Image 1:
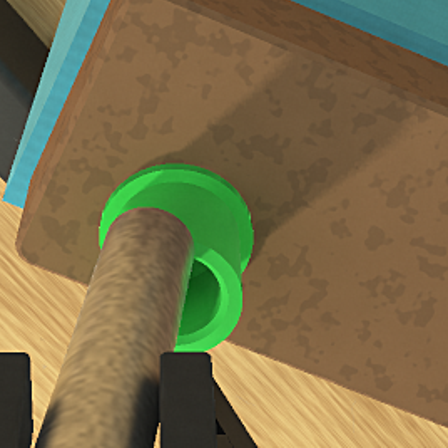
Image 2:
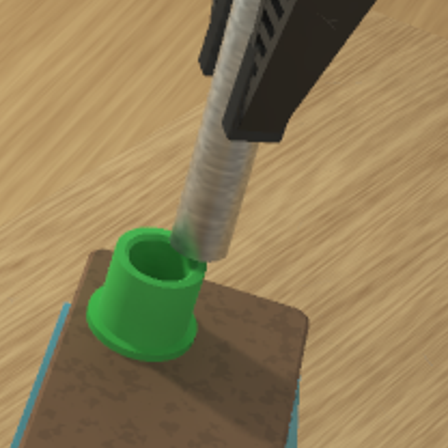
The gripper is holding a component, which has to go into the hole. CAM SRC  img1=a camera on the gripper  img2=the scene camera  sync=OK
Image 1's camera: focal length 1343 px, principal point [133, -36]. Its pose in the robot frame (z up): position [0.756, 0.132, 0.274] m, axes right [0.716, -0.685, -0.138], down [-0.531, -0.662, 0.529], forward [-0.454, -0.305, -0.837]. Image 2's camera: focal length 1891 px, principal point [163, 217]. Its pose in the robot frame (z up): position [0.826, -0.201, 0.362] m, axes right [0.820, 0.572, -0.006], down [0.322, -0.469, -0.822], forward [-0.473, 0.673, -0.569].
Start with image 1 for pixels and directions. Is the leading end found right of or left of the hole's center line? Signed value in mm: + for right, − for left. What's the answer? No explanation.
-3.6
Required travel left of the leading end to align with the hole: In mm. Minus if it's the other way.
-3.6
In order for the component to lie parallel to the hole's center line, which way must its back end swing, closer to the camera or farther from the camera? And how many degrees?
farther, 0.4 degrees
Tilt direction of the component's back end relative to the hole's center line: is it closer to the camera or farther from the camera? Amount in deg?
closer, 0.4 degrees
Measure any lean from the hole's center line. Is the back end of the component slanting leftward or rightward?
It slants leftward.
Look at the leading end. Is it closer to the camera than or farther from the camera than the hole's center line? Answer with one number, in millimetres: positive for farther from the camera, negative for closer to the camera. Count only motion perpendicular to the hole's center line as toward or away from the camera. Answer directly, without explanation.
-8.2
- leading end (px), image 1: [149, 247]
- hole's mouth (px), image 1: [174, 299]
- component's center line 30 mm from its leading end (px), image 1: [111, 386]
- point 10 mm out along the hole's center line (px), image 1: [173, 343]
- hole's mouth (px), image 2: [161, 257]
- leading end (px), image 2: [198, 245]
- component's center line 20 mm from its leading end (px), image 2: [222, 158]
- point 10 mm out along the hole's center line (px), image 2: [173, 217]
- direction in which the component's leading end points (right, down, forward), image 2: [-0.22, 0.84, 0.50]
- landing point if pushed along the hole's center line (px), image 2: [197, 248]
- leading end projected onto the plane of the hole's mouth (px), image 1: [149, 244]
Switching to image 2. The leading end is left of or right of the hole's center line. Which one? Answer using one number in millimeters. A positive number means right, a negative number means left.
+6.3
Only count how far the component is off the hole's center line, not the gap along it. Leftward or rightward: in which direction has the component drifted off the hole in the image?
Rightward
